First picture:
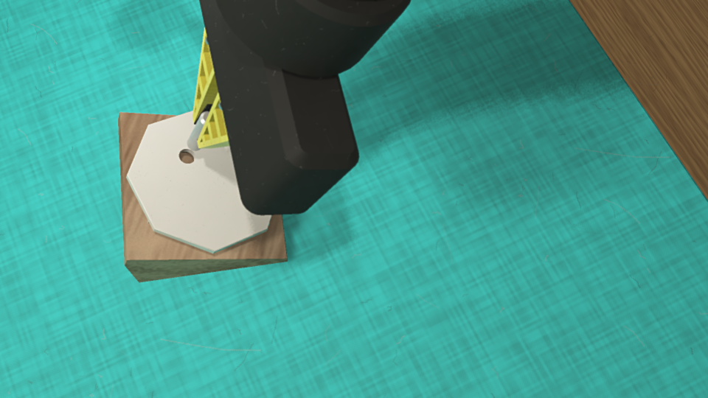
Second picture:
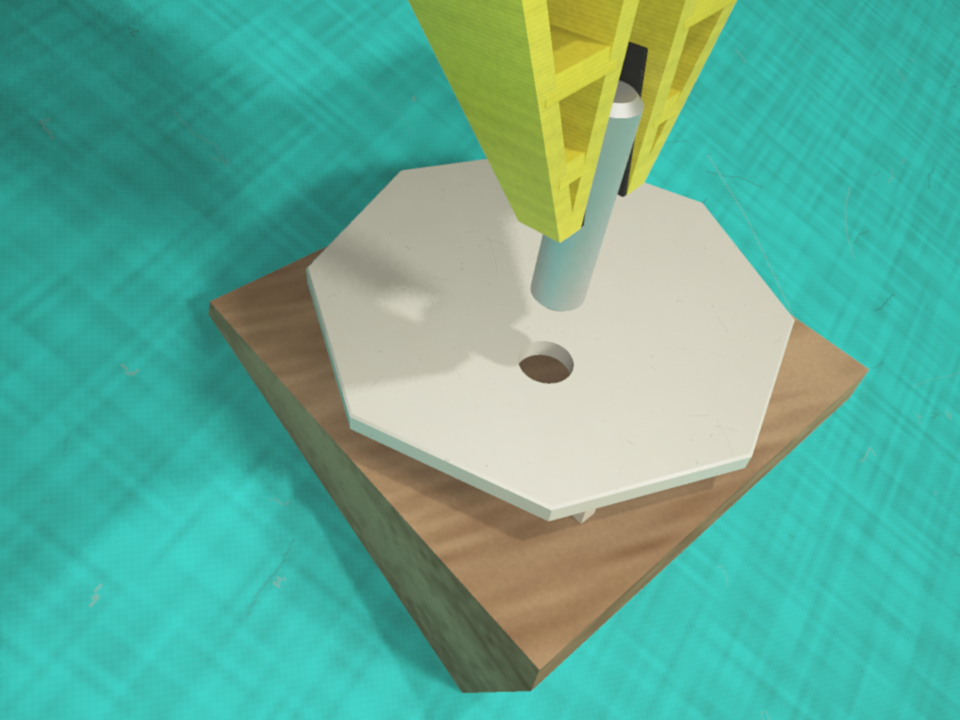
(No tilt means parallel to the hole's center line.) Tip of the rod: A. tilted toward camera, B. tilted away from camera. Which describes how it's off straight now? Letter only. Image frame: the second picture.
A

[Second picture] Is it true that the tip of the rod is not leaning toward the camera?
No

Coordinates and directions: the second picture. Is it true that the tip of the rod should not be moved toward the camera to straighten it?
Yes

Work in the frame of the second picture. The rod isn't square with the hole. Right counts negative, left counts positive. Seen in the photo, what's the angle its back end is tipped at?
-2°

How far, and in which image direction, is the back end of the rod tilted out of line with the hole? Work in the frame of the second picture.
2° to the right

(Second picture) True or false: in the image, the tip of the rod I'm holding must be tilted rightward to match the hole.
True

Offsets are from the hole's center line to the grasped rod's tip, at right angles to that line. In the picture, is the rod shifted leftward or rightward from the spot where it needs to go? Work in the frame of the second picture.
It's shifted leftward.

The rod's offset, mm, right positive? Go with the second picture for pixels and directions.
-1 mm
